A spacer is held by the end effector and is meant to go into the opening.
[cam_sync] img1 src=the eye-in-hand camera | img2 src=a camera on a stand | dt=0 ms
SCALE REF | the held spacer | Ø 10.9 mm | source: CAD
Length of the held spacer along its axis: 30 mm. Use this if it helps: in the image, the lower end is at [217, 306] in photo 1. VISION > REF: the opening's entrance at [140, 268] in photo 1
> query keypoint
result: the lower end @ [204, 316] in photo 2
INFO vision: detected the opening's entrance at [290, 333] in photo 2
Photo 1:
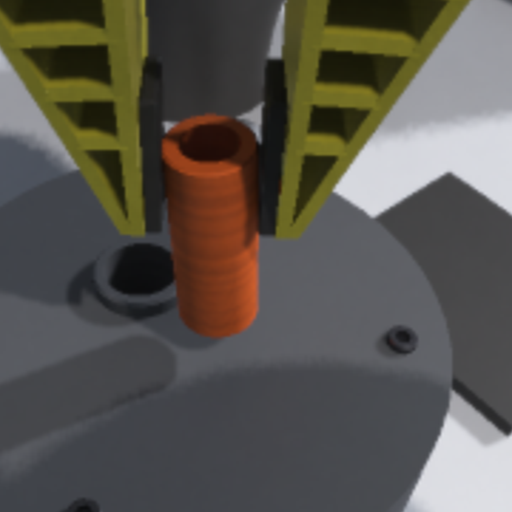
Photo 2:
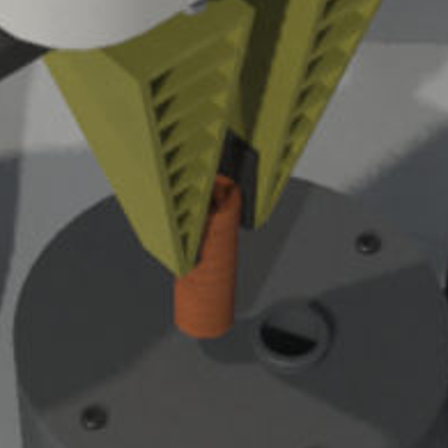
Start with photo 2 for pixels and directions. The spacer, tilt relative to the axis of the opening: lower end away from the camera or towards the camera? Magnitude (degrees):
4.1 degrees towards
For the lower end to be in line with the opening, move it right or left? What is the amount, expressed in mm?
15.8 mm right
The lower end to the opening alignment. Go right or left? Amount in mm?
15.8 mm right
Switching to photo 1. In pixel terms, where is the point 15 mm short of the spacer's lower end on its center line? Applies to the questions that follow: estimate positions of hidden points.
[214, 232]
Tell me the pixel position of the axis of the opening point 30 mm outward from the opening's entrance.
[129, 106]
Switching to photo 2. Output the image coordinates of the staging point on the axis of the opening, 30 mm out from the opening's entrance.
[299, 221]
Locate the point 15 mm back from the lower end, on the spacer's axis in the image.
[206, 256]
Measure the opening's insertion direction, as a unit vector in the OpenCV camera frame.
[-0.03, 0.56, 0.83]
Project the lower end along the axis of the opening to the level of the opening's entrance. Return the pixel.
[203, 330]
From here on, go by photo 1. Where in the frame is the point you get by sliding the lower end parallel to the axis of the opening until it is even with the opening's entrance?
[217, 324]
